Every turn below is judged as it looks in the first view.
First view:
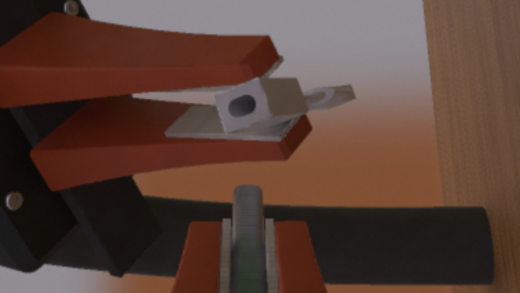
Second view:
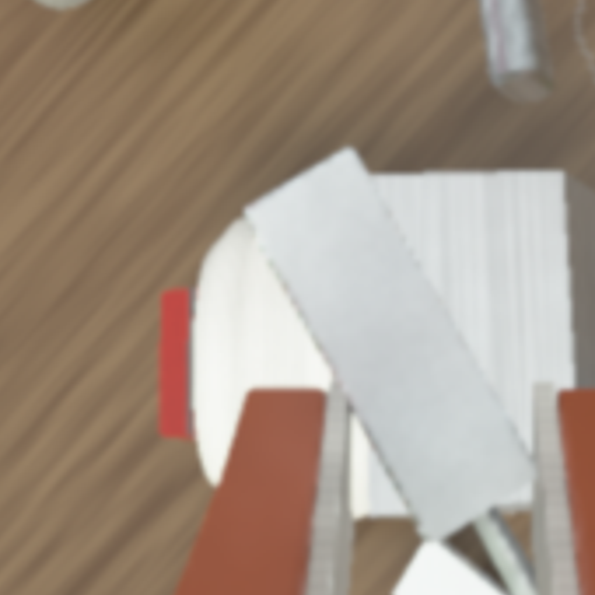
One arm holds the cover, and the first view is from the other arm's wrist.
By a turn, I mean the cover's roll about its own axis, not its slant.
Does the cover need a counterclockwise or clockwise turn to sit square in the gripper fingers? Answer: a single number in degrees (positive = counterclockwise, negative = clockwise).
-5.2
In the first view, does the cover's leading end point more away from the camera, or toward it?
Toward
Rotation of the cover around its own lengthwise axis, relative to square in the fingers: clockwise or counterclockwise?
Counterclockwise
